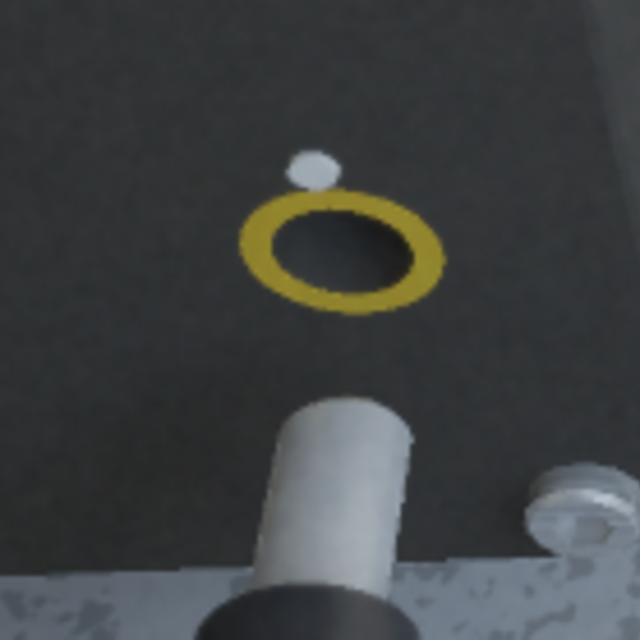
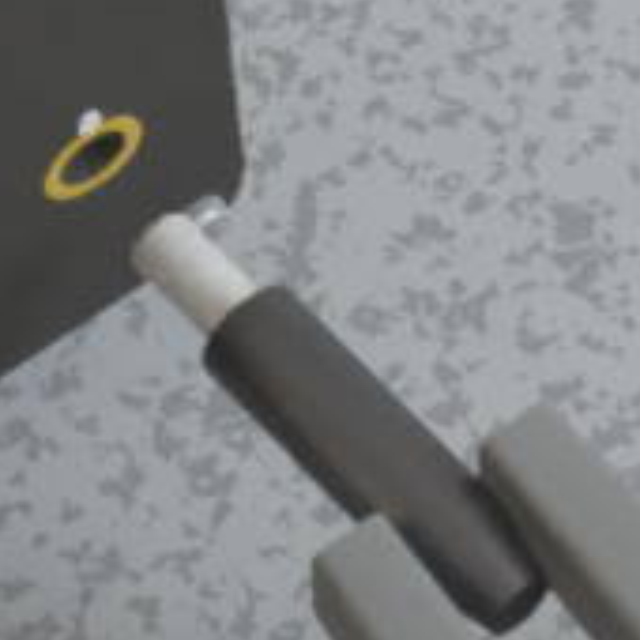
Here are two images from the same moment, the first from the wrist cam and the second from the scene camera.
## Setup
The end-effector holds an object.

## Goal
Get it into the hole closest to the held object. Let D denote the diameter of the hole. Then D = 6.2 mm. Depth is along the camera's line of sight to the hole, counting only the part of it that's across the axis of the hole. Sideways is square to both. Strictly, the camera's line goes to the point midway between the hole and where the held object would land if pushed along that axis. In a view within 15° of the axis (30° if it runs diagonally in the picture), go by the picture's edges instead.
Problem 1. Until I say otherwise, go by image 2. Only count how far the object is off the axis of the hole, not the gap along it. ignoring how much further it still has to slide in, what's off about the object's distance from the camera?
it's too far
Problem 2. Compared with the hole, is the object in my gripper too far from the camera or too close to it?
It's too far from the camera.
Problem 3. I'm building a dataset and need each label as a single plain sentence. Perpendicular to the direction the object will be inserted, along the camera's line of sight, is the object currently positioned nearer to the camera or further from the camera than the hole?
It is positioned further from the camera.
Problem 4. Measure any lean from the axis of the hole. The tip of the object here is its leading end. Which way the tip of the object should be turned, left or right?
It should be turned to the right.
